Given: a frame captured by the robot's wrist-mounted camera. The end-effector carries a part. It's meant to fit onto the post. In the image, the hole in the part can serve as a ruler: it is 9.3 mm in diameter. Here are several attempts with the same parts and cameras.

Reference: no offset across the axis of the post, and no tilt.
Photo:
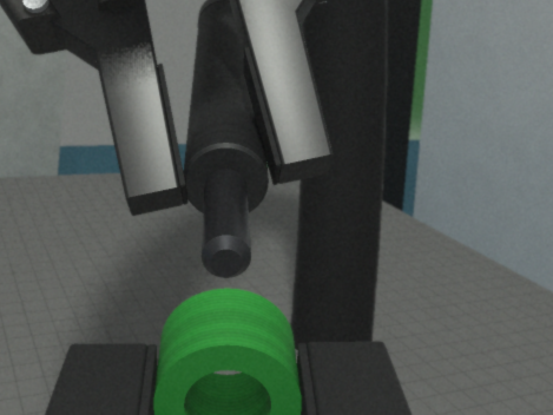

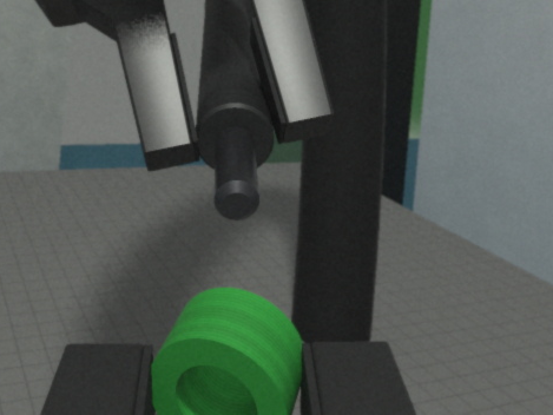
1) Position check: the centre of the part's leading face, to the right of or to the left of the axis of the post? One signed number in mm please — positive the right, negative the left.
0
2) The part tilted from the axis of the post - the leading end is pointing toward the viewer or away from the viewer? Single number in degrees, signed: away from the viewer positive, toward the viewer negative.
+2
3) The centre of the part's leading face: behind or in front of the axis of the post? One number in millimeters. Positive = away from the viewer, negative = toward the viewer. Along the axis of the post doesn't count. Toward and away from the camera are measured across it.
+2
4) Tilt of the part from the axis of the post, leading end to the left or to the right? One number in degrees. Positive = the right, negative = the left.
+19

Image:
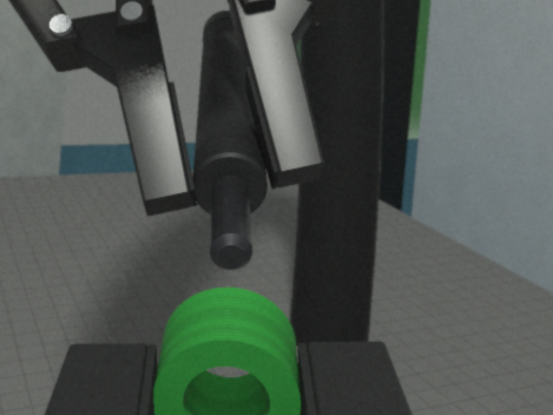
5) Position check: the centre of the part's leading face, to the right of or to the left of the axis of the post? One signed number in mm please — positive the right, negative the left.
0
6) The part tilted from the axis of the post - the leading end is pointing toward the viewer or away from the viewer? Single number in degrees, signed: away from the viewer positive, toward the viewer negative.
+3
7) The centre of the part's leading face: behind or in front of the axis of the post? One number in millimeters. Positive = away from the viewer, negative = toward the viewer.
-10
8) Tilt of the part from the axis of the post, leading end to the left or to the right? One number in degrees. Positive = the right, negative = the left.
+3

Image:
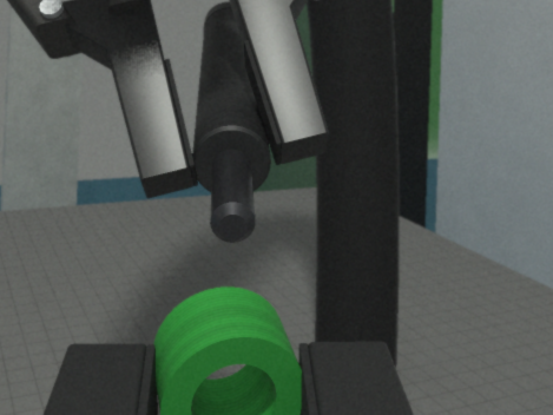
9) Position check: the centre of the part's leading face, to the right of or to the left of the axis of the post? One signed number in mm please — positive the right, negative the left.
-2
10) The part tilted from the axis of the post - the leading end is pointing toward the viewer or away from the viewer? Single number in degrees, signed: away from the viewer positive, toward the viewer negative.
+2
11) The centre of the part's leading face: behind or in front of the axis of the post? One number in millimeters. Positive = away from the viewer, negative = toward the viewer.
0
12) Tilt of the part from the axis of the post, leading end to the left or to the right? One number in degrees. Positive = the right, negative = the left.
-11

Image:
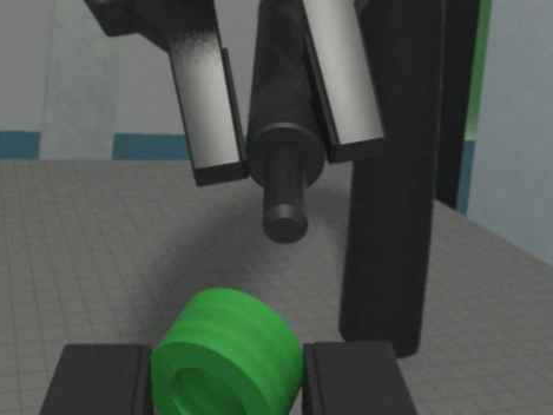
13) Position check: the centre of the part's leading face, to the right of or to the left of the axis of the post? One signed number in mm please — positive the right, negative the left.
-5
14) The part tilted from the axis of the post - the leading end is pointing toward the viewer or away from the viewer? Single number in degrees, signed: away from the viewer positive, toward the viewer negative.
-3
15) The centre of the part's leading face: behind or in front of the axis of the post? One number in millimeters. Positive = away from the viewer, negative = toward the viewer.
-1
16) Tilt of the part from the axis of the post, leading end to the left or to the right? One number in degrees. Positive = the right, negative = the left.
+22

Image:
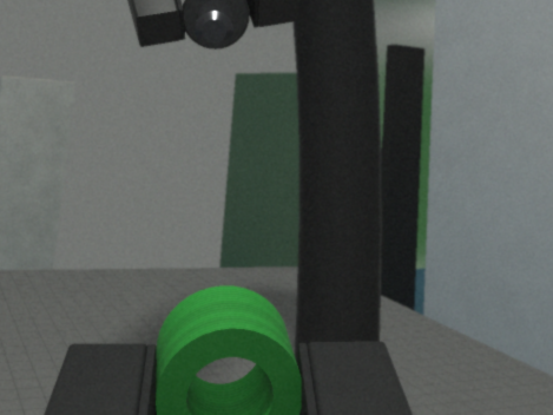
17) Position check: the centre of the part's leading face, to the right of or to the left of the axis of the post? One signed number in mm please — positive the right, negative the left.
+2
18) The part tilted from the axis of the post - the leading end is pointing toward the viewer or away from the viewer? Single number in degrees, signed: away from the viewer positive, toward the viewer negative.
0
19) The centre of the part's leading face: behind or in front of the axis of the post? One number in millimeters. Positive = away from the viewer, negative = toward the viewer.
+31
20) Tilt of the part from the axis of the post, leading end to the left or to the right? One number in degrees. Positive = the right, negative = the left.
-5

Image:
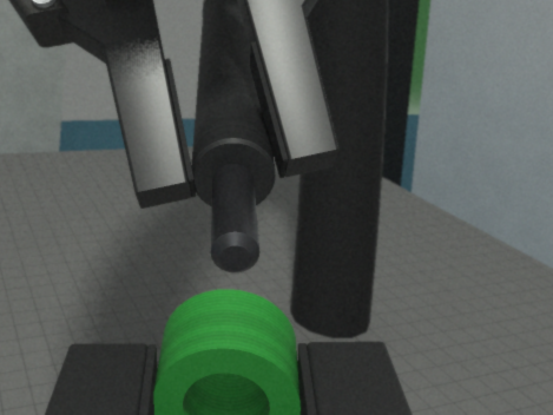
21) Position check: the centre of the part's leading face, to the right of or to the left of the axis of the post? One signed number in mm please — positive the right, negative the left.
-1
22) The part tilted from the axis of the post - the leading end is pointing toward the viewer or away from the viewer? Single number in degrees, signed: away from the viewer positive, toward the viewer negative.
0
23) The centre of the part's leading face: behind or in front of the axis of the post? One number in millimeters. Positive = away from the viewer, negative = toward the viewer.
-1
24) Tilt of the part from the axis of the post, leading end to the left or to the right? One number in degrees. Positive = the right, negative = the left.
+3

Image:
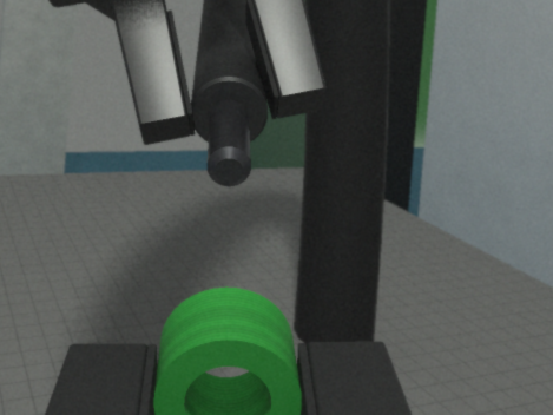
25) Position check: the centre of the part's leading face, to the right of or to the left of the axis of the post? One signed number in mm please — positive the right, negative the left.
0
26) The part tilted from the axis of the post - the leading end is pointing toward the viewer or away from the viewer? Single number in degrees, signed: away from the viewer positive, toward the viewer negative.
+2
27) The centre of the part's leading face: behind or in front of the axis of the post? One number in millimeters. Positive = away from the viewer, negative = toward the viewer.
+6
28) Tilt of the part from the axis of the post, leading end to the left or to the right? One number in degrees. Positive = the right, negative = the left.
-1
